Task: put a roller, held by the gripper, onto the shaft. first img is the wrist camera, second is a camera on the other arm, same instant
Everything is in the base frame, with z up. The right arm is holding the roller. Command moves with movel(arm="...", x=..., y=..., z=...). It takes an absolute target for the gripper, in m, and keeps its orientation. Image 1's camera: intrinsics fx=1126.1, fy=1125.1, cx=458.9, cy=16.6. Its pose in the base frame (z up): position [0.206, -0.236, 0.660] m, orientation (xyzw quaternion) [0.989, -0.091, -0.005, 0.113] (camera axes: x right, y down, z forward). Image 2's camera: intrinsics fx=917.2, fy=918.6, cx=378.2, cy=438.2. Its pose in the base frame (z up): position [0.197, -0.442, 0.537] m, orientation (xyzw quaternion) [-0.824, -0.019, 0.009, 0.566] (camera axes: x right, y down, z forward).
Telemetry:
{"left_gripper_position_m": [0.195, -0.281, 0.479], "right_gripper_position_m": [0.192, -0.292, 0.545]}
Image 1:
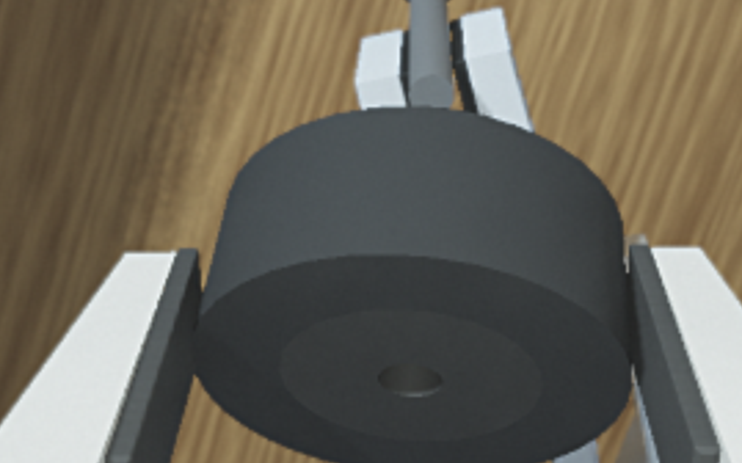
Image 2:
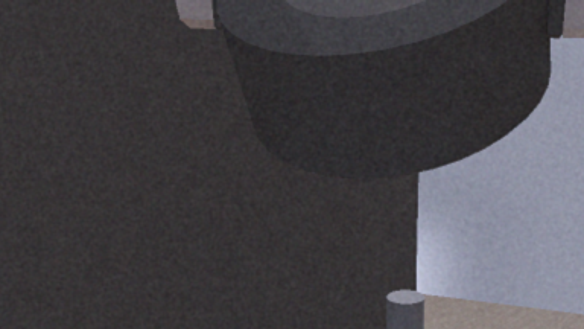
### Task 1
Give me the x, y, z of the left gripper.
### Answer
[0.195, -0.281, 0.479]

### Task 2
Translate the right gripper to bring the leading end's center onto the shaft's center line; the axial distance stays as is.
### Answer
movel(arm="right", x=0.194, y=-0.291, z=0.545)

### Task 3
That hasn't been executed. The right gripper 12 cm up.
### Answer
movel(arm="right", x=0.192, y=-0.292, z=0.665)
